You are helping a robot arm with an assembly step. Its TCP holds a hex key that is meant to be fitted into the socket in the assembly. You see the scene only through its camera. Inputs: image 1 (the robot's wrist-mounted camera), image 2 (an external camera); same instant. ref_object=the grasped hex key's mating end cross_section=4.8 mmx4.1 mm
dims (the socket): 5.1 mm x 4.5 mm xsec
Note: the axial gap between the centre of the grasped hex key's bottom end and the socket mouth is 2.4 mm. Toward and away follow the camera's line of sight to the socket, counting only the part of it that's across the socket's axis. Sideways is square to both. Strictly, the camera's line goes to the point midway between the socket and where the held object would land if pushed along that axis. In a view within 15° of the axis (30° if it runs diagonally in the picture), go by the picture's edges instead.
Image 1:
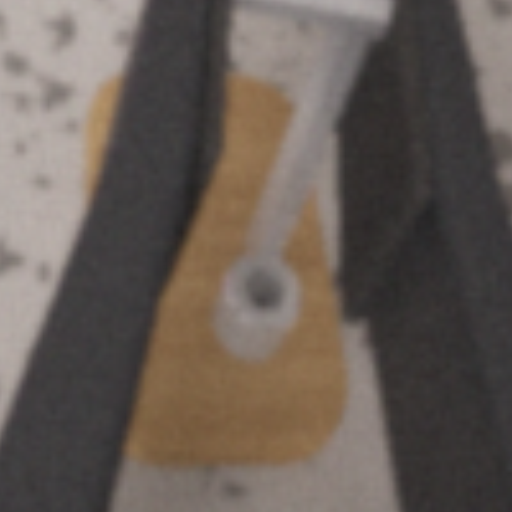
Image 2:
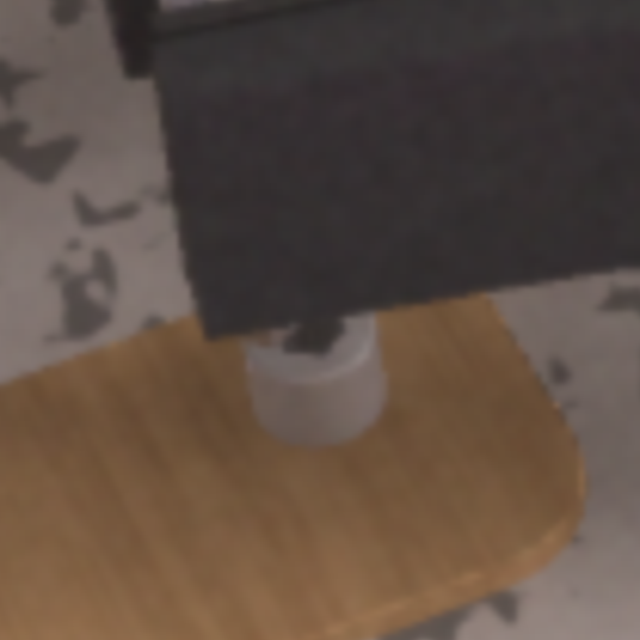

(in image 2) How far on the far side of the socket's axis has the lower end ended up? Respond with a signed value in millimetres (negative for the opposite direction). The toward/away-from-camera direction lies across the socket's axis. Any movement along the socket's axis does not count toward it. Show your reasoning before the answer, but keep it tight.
Image 2: lower end at (264, 324), socket at (309, 329)
Image 1: lower end at (263, 250), socket at (264, 288)
Let g be the gap along the axis, d the offset away from image 2's camera, and s the offset to the right in image 2
s ≈ -2.8 mm
In image 2 it looks 0.7 mm out along the axis: 0.67 g + 0.74 d = 0.7
In image 1 it looks -1.9 mm across the axis (right is positive): 0.96 d + 0.28 s = -1.9
Solving: g = 2.3 mm, d = -1.2 mm
Final answer: -1.2
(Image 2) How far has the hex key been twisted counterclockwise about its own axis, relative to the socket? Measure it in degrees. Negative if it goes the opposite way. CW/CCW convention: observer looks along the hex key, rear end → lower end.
-9
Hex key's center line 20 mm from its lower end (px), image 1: (309, 135)
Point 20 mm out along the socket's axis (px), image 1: (313, 182)
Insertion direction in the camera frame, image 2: [0.05, 0.65, 0.76]
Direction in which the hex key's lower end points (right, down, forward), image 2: [0.09, 0.63, 0.77]
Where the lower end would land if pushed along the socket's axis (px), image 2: (268, 349)
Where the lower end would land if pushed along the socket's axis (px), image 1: (257, 262)
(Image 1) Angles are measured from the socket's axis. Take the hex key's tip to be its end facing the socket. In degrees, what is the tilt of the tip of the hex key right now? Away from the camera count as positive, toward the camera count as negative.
-2°
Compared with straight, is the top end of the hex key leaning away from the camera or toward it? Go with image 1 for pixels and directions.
Away
